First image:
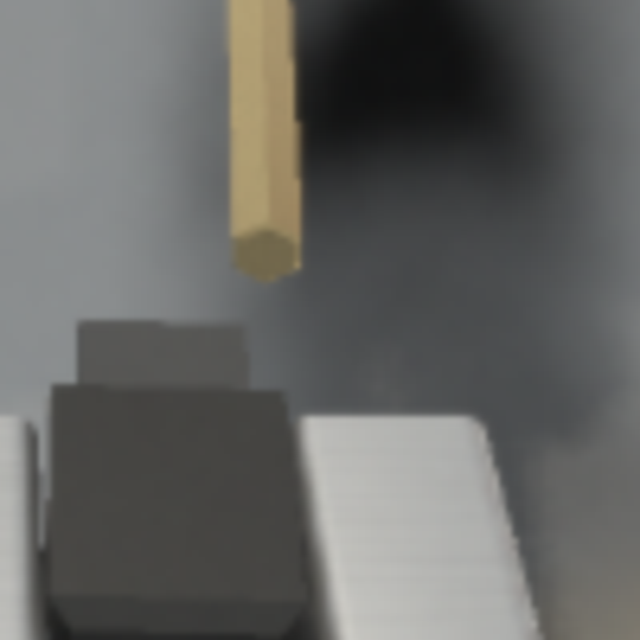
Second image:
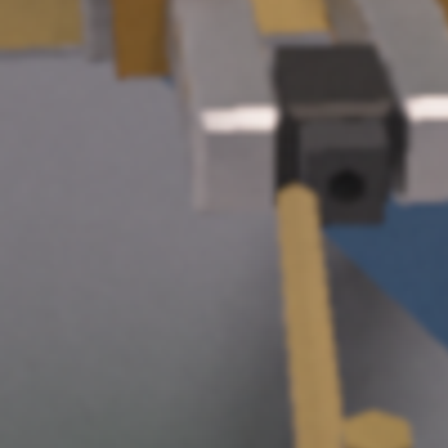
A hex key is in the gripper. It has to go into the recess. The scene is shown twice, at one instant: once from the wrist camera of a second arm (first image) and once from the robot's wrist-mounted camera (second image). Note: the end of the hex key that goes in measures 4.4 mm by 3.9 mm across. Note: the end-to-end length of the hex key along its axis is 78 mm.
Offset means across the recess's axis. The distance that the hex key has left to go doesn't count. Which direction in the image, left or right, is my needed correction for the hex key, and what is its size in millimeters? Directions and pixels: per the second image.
Right, 6 mm
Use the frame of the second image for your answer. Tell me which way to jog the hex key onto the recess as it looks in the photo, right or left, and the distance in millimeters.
Right, 6 millimeters
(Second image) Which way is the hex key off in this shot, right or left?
It's off to the left.
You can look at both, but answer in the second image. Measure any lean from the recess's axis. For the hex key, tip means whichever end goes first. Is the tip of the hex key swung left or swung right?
It's swung right.
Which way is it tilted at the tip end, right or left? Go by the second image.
right
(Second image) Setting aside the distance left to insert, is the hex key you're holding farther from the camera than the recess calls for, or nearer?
Nearer
